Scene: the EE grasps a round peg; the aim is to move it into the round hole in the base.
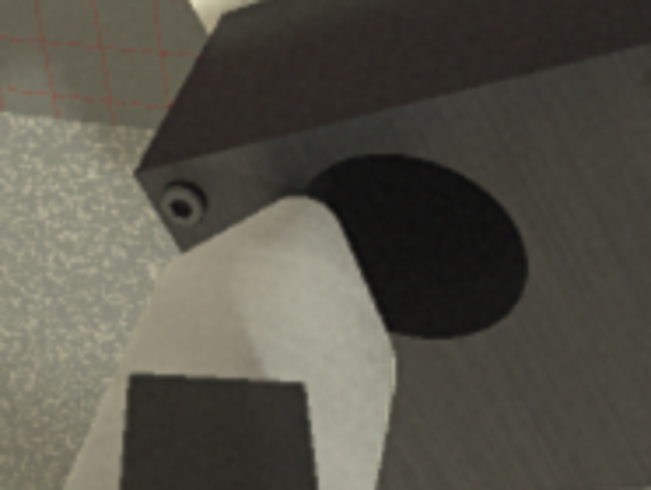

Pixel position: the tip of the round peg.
(305, 223)

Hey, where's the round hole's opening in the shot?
(406, 249)

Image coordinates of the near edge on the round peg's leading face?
(310, 199)

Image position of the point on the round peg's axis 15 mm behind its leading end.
(273, 324)

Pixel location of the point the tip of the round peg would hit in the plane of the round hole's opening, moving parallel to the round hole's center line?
(308, 214)

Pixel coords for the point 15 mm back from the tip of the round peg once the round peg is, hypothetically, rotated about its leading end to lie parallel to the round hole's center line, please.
(274, 318)

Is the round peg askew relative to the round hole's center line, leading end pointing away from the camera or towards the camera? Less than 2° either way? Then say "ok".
towards

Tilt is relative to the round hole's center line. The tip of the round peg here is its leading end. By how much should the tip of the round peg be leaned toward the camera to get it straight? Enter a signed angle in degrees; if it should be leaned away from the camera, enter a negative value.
-4°

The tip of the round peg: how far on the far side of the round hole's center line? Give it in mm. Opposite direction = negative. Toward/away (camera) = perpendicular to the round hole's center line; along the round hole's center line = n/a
0

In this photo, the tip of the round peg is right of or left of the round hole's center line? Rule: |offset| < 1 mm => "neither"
left

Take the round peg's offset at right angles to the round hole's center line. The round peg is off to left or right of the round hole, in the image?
Left
